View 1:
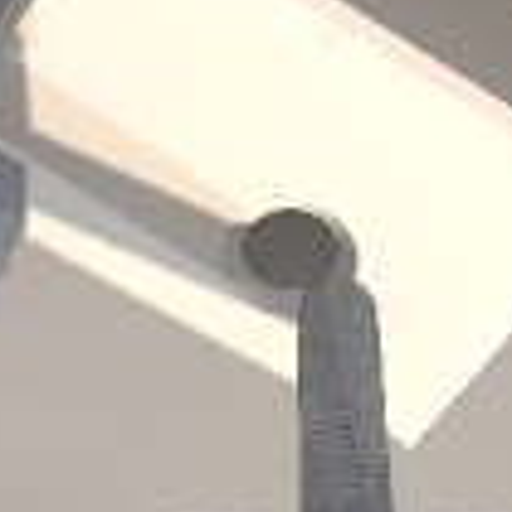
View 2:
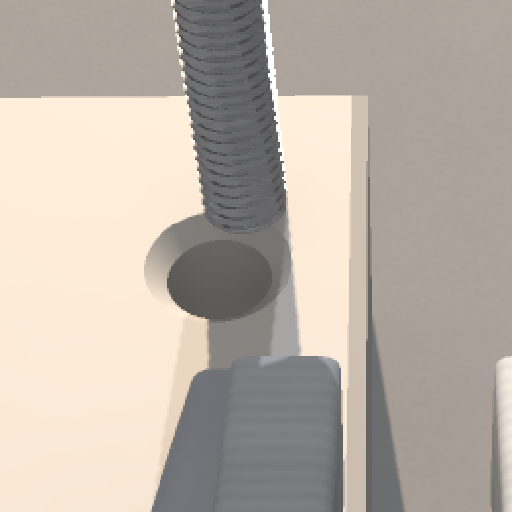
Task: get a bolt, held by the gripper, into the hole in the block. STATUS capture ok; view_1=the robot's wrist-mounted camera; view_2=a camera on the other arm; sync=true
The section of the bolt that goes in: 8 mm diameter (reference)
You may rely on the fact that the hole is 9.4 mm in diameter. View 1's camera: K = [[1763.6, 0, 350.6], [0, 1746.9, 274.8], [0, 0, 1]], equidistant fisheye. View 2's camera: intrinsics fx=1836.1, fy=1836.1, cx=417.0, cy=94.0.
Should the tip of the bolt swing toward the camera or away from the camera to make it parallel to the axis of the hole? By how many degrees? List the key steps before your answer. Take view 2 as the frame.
If it were straight, the bolt would be seen about 43° from end-on
It's seen about 44° from end-on
Its back end leans 44 - 43 = 1° away from the camera, so its tip points toward the camera
=> away, 1 degree
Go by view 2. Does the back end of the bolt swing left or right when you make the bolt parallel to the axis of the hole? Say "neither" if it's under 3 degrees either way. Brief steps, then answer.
Tip at [245, 205]
20 mm back along its center line: [224, 41]
If it were straight, that would be at [231, 44]
The difference has a component of 6.2 px left
At about 11.82 px/mm, that's 6.2 / 11.82 = 0.5 mm
Its back end leans asin(0.5 / 20) = 1° that way, so its tip points right
=> neither
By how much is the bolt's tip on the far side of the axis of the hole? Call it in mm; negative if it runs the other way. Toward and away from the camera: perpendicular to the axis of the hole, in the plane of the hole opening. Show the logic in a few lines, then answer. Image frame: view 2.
View 2: tip at [245, 205], hole at [218, 264]
View 1: tip at [337, 310], hole at [289, 260]
Let g be the gap along the axis, d the offset away from view 2's camera, and s the offset to the right in view 2
s ≈ 3.0 mm
In view 2 it looks 5.1 mm out along the axis: 0.66 g + 0.75 d - 0.01 s = 5.1
In view 1 it looks 5.0 mm across the axis (right is positive): 0.92 d - 0.39 s = 5.0
Solving: g = 0.2 mm, d = 6.7 mm
=> 6.7
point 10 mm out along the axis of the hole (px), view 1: [286, 316]
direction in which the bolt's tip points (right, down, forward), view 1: [-0.03, -0.51, 0.86]
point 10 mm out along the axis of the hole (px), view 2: [209, 187]
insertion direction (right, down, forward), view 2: [0.00, 0.73, 0.69]
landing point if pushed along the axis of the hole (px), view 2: [245, 207]
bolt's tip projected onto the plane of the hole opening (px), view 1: [337, 308]
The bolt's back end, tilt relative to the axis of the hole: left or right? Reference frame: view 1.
right
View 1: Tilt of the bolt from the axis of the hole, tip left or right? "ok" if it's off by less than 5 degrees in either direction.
ok
